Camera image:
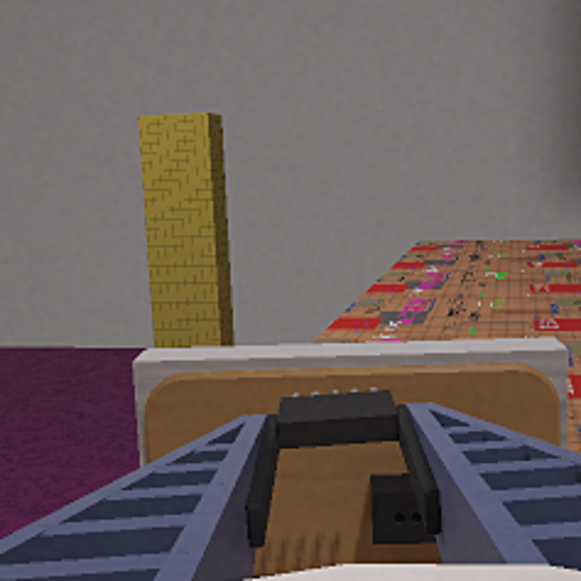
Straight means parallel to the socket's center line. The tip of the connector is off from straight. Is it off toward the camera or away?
away
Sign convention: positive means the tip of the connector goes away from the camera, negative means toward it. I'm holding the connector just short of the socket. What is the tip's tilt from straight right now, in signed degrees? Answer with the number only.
2
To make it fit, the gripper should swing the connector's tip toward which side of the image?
Right
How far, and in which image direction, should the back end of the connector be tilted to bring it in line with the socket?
3° to the left
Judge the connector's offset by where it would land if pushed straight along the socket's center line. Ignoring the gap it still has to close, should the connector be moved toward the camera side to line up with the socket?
No
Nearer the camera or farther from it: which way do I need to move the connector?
Farther from it.
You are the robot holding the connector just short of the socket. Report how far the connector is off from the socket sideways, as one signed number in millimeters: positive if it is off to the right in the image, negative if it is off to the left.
-16.3 mm
